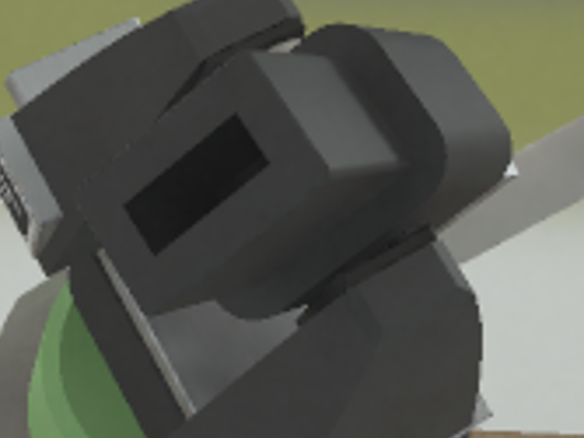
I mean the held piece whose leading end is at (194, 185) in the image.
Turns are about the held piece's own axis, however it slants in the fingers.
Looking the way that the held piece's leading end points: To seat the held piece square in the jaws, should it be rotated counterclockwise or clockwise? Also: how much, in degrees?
3° counterclockwise
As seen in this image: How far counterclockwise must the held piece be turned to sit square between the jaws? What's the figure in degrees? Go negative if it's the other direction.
-3
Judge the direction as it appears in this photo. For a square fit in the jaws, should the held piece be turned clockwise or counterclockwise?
clockwise
